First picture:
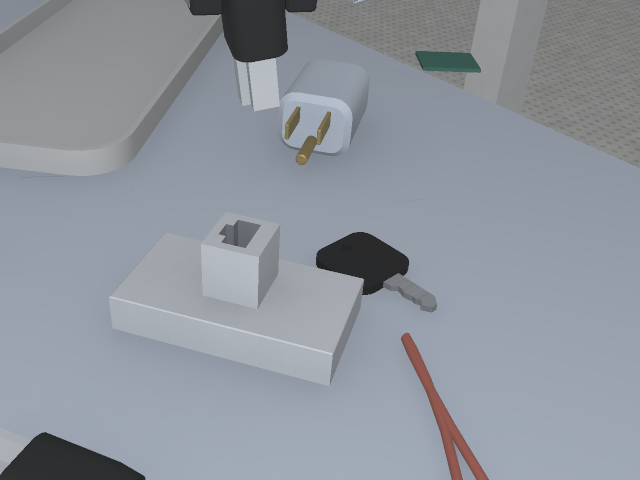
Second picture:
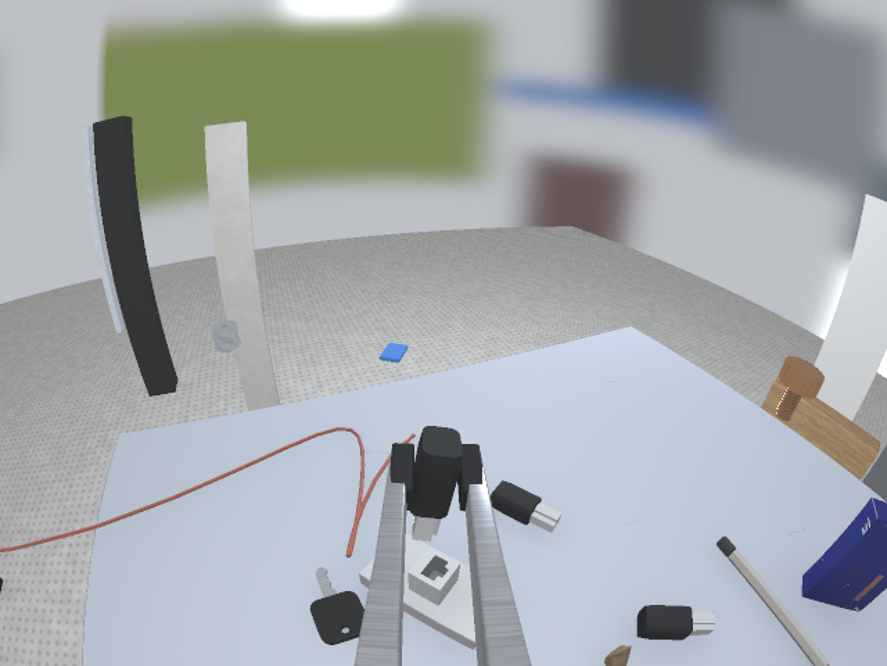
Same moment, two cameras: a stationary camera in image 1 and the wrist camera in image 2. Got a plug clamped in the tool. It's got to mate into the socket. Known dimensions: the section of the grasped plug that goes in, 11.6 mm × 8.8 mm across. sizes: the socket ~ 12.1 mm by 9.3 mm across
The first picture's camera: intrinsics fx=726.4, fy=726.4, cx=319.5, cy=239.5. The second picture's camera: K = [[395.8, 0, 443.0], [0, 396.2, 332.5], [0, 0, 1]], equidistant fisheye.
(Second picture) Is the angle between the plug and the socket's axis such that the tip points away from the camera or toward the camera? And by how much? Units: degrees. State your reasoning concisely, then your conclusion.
If it were straight, the plug would be seen about 34° from end-on
It's seen about 42° from end-on
Its back end leans 42 - 34 = 8° away from the camera, so its tip points toward the camera
Answer: 8° toward
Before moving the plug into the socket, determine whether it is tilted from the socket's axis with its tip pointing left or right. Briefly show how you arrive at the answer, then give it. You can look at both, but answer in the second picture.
Tip at (421, 529)
30 mm back along its center line: (435, 469)
If it were straight, that would be at (422, 476)
The difference has a component of 13.2 px right
At about 3.16 px/mm, that's 13.2 / 3.16 = 4.2 mm
Its back end leans asin(4.2 / 30) = 8° that way, so its tip points left
Answer: Left
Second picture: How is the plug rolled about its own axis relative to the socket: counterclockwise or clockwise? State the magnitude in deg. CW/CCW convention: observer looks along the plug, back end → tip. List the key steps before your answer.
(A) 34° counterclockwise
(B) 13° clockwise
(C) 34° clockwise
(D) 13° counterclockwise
Across its tip, its midline runs from (409, 528) to (433, 530)
Matched to the socket, that would run from (411, 523) to (431, 535)
So it's rolled about 34° counterclockwise
Answer: A
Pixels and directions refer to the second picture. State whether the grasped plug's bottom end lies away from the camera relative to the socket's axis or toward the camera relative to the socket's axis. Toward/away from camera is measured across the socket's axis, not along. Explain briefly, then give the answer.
The second picture: tip at (421, 529), socket at (434, 567)
The first picture: tip at (261, 97), socket at (241, 233)
Let g be the gap along the axis, d the offset away from the second picture's camera, and s the offset to the right in the second picture
s ≈ -5.7 mm
In the second picture it looks 14.2 mm out along the axis: 0.48 g + 0.88 d + 0.03 s = 14.2
In the first picture it looks 34.5 mm out along the axis: 0.82 g - 0.56 d - 0.1 s = 34.5
Solving: g = 38.3 mm, d = -4.5 mm
Answer: Toward
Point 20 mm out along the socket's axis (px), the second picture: (435, 544)
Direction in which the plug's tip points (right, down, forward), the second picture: [-0.18, 0.93, 0.33]
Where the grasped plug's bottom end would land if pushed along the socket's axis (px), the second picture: (421, 575)
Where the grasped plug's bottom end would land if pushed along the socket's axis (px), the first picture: (258, 222)
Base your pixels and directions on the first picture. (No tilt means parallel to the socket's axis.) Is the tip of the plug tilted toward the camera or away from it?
away
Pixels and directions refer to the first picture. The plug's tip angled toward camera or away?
away
